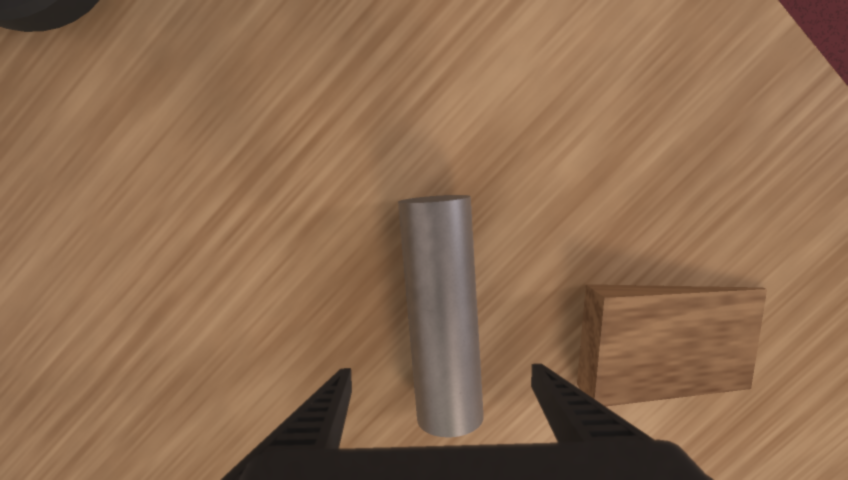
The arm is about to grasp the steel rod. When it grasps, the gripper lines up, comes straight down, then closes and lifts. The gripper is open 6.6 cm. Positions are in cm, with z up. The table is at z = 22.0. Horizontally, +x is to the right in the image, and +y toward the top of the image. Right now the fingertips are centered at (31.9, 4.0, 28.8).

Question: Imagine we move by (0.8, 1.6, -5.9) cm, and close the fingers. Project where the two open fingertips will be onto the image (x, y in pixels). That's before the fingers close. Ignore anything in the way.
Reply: (381, 291) and (516, 288)

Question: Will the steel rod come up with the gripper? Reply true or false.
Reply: true
